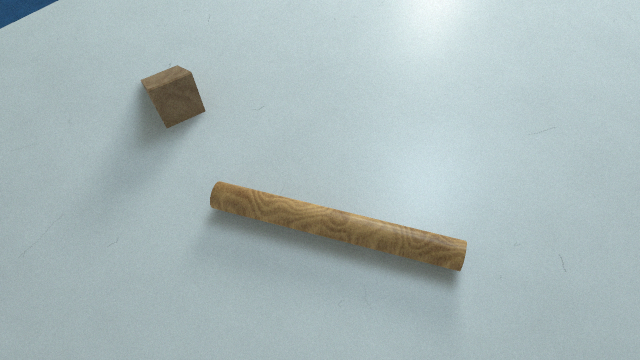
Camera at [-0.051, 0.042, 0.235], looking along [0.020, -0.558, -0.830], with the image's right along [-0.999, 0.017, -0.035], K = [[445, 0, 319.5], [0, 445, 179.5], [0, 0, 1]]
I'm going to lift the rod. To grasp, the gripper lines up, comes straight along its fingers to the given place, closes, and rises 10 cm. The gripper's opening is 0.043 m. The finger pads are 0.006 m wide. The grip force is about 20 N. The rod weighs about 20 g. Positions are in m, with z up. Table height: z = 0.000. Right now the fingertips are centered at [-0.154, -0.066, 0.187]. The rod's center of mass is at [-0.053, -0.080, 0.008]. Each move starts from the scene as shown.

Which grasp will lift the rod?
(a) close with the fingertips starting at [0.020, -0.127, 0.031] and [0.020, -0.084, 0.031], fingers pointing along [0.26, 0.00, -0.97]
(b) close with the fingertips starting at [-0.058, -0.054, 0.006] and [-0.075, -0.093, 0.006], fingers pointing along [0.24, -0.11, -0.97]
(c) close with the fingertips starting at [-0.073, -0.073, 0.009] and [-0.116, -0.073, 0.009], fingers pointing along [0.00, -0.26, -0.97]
(b)
